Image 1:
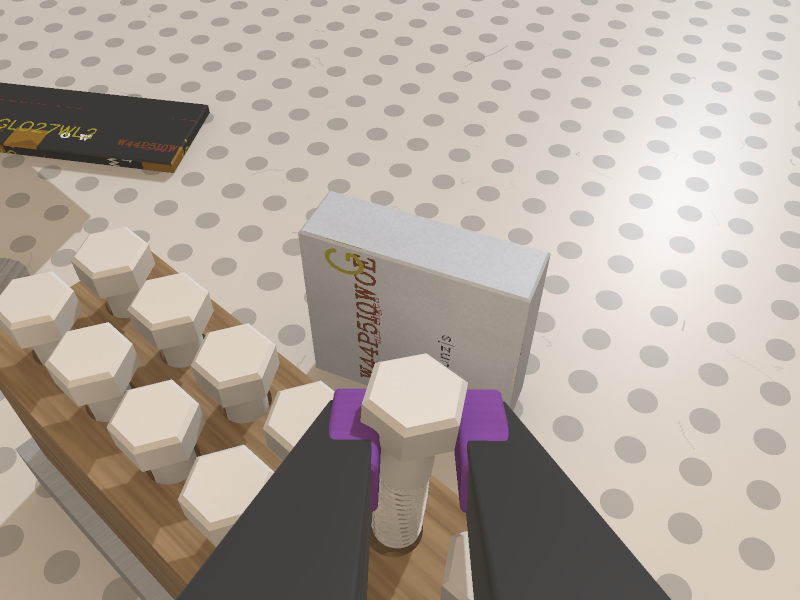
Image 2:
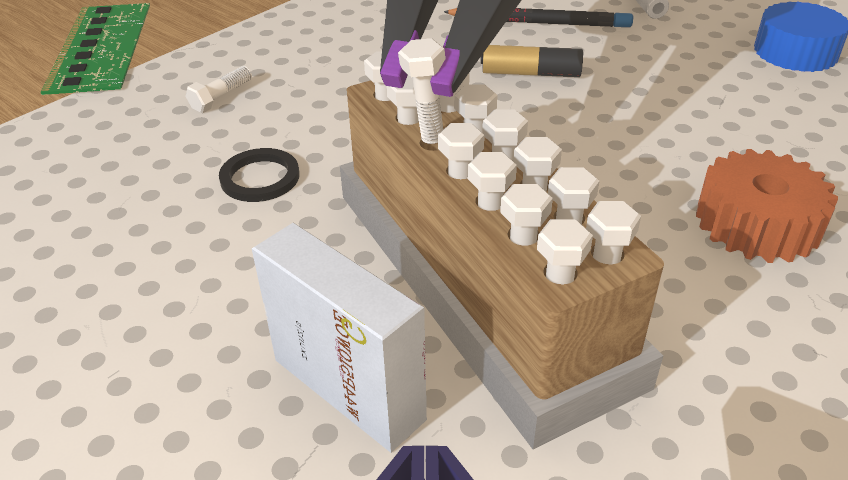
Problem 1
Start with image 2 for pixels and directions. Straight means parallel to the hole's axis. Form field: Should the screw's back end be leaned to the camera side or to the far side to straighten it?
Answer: The back end should be leaned 3° to the far side.

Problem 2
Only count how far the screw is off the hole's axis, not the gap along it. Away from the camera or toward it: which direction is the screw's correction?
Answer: Toward the camera.

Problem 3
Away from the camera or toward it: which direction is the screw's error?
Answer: Away from the camera.

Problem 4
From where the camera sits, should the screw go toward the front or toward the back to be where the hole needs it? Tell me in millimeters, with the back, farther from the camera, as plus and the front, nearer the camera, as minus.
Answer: -0.6 mm

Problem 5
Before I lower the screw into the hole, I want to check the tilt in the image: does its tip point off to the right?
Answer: Yes
